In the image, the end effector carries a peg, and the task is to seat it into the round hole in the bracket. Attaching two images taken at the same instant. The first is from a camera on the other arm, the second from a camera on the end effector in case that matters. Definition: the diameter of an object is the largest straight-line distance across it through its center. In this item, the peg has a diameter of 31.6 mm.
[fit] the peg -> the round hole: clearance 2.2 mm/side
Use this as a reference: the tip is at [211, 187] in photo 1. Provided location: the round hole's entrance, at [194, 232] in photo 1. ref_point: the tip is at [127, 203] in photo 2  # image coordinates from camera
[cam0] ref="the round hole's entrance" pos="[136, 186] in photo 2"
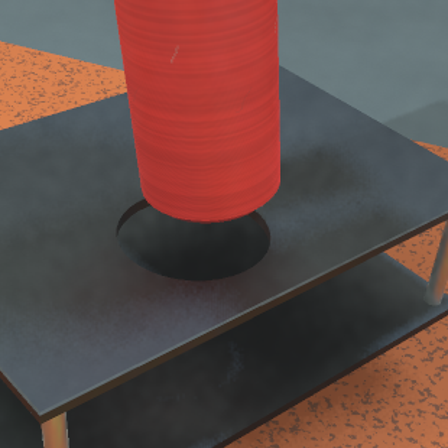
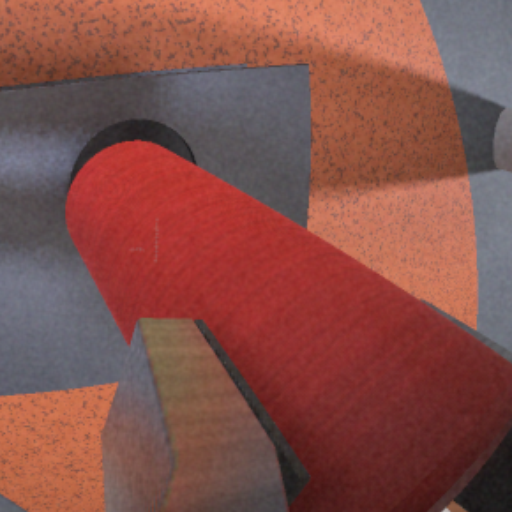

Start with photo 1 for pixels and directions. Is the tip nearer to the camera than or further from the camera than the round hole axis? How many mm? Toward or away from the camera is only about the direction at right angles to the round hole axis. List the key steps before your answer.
Photo 1: tip at [211, 187], round hole at [194, 232]
Photo 2: tip at [127, 203], round hole at [136, 186]
Let g be the gap along the axis, d the offset away from photo 1's camera, and s the offset to the right in photo 1
s ≈ 3.4 mm
In photo 1 it looks 10.4 mm out along the axis: 0.82 g + 0.58 d - 0.01 s = 10.4
In photo 2 it looks 4.3 mm across the axis (down is positive): 0.99 d + 0.17 s = 4.3
Solving: g = 10.1 mm, d = 3.8 mm
So: 3.8 mm further
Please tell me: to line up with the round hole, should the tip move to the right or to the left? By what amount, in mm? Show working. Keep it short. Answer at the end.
Tip at [211, 187], round hole at [194, 232]
Gap along the axis ≈ 10.1 mm
Pushed straight in, it lands at [209, 224]
Its miss has a component of 14.6 px to the right
Scale that way ≈ 4.26 px/mm
Offset = 14.6 / 4.26 = 3.4 mm
So: 3.4 mm left
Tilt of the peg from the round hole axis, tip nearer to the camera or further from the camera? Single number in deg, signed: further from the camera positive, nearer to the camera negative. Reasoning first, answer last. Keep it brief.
If it were straight, the peg would be seen about 58° from end-on
It's seen about 57° from end-on
Its back end leans 58 - 57 = 1° nearer to the camera, so its tip points further from the camera
So: 1
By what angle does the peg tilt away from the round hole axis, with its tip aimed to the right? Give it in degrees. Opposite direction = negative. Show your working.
Tip at [211, 187]
30 mm back along its center line: [201, 63]
If it were straight, that would be at [219, 62]
The difference has a component of 17.8 px to the left
At about 4.88 px/mm, that's 17.8 / 4.88 = 3.6 mm
Its back end leans asin(3.6 / 30) = 7° that way, so its tip points to the right
So: 7
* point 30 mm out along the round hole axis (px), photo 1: [199, 115]
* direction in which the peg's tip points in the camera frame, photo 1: [0.05, 0.73, 0.69]
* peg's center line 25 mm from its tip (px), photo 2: [171, 248]
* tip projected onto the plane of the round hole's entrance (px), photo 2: [118, 191]
